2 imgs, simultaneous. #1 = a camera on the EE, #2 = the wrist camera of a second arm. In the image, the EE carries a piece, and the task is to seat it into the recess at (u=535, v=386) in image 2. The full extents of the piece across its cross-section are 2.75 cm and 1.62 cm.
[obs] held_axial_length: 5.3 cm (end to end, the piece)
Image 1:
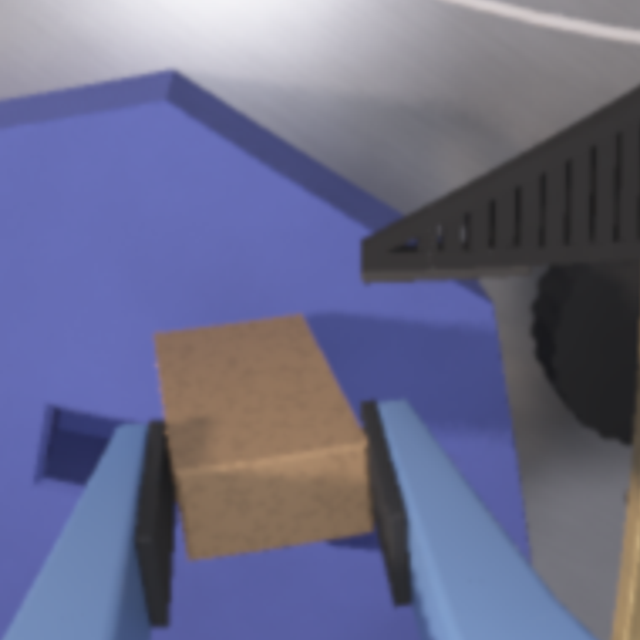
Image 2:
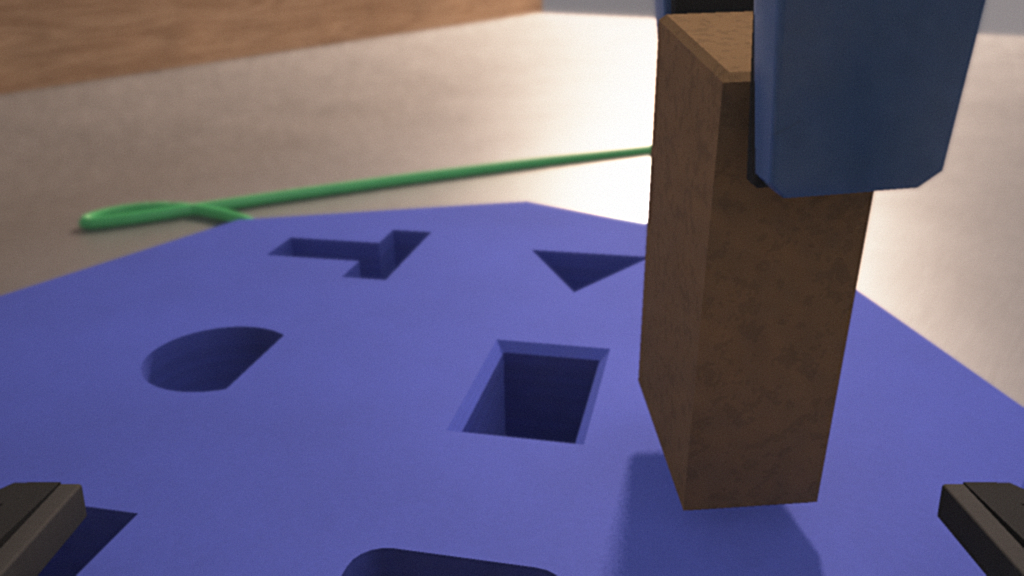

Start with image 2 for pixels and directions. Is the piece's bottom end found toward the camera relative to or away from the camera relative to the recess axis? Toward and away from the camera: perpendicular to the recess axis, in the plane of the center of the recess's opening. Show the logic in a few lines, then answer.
Image 2: tip at (718, 439), recess at (535, 386)
Image 1: tip at (231, 361), recess at (117, 461)
Let g be the gap along the axis, d the offset away from image 2's camera, and s the offset to the right in image 2
s ≈ 26.5 mm
In image 2 it looks -7.2 mm out along the axis: 0.88 g + 0.47 d - 0.05 s = -7.2
In image 1 it looks 17.5 mm across the axis (right is positive): -1.0 d - 0.08 s = 17.5
Solving: g = 3.8 mm, d = -19.6 mm
Answer: Toward
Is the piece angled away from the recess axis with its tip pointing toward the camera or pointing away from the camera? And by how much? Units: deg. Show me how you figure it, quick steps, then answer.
If it were straight, the piece would be seen about 59° from end-on
It's seen about 53° from end-on
Its rear end leans 59 - 53 = 6° toward the camera, so its tip points away from the camera
Answer: Away, 6°
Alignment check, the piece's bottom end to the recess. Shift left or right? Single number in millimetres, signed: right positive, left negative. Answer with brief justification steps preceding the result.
Tip at (718, 439), recess at (535, 386)
Gap along the axis ≈ 3.9 mm
Pushed straight in, it lands at (716, 464)
Its miss has a component of 182.5 px right
Scale that way ≈ 6.88 px/mm
Offset = 182.5 / 6.88 = 26.5 mm
Answer: -26.5
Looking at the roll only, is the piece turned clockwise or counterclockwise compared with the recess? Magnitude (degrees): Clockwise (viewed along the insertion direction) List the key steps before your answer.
Across its tip, its midline runs from (663, 443) to (772, 436)
Matched to the recess, that would run from (662, 433) to (775, 446)
So it's rolled about 17° counterclockwise
Answer: Counterclockwise, 17°
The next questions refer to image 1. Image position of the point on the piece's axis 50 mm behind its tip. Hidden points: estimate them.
(274, 496)
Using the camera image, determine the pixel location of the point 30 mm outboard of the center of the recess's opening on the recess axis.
(104, 542)
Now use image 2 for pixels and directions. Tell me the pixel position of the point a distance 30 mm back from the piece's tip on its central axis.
(741, 234)
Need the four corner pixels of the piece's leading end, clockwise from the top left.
(643, 387), (743, 381), (808, 502), (687, 510)
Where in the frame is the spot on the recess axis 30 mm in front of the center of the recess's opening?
(534, 203)
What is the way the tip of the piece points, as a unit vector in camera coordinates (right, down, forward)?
[0.02, 0.88, 0.47]
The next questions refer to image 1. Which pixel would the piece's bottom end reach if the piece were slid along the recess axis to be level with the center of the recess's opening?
(231, 353)
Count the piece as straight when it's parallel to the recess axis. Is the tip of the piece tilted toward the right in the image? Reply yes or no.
no
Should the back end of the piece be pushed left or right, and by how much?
Left, 6°
